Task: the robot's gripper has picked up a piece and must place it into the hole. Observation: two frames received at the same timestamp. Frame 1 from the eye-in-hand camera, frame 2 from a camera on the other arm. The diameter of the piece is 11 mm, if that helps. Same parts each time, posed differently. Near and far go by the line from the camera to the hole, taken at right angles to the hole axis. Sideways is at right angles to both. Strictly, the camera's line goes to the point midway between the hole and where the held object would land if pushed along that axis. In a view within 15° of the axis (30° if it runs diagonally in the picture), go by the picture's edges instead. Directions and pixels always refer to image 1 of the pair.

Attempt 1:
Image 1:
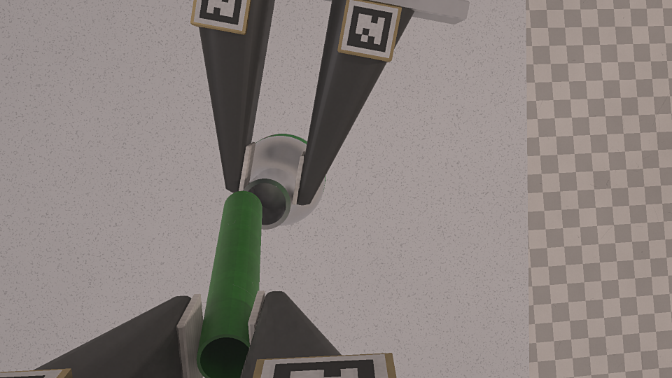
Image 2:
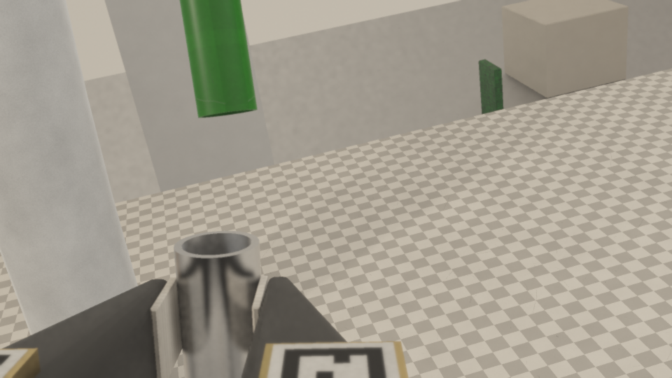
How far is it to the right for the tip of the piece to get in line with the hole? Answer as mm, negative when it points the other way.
3.6
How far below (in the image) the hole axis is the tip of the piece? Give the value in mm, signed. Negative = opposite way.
-2.7
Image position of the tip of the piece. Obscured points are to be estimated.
[243, 208]
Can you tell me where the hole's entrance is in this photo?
[264, 204]
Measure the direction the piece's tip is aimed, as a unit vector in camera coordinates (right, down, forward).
[-0.09, -0.33, 0.94]

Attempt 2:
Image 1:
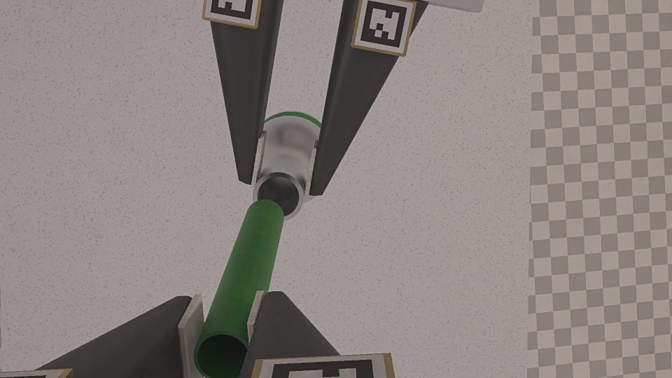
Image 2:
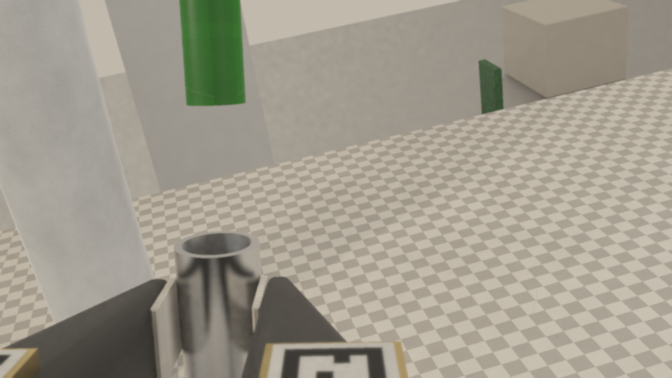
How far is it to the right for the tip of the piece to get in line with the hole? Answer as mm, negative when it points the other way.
1.6
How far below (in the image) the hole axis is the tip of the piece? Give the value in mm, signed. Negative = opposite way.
-0.9
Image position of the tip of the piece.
[265, 217]
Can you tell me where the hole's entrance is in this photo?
[278, 197]
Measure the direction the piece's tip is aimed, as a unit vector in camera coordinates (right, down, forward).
[0.00, -0.30, 0.96]

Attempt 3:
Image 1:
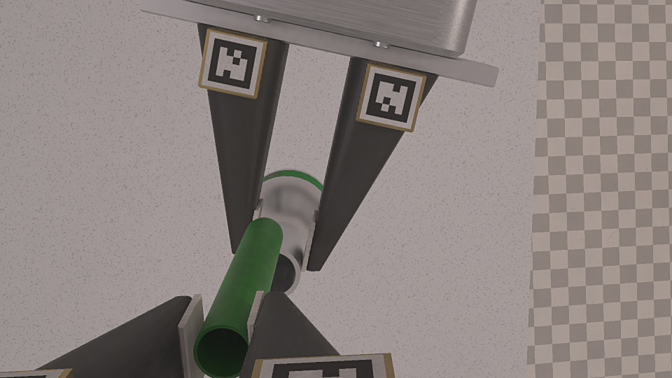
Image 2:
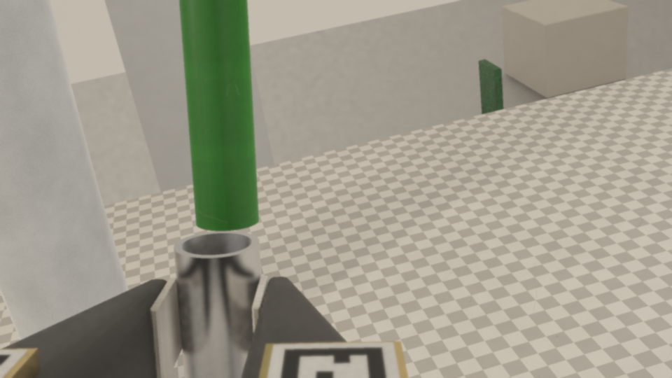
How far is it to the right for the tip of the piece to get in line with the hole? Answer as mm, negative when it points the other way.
5.8
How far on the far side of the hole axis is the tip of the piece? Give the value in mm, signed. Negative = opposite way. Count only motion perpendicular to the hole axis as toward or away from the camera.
-13.3
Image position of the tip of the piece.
[264, 235]
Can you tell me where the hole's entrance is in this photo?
[273, 273]
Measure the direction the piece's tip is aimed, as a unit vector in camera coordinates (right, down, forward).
[0.00, -0.22, 0.98]

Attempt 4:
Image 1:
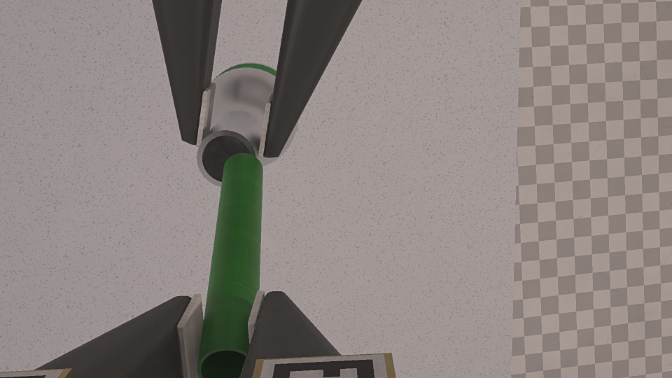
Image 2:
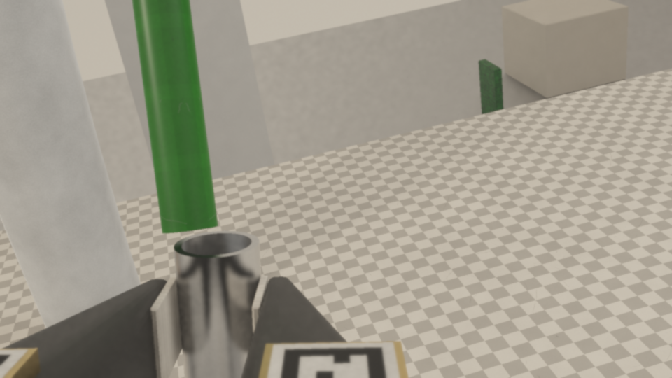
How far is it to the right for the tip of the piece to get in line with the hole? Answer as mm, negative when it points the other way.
-5.6
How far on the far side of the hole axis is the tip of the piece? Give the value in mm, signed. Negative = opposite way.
0.2
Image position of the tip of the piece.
[243, 170]
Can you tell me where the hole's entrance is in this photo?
[226, 159]
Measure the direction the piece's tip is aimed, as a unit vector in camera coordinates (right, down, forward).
[-0.08, -0.50, 0.86]
